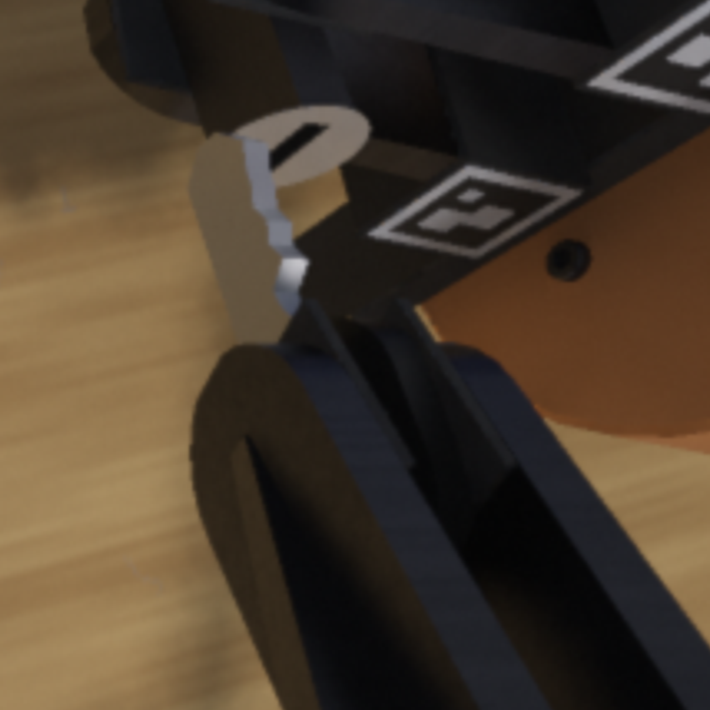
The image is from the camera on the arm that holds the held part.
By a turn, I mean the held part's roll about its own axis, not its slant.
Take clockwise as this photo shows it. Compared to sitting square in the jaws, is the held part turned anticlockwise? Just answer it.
no
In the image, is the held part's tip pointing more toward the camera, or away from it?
away
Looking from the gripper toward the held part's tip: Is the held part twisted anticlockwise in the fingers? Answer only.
no
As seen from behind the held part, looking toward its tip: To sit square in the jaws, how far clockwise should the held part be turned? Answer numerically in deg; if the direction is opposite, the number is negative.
-11
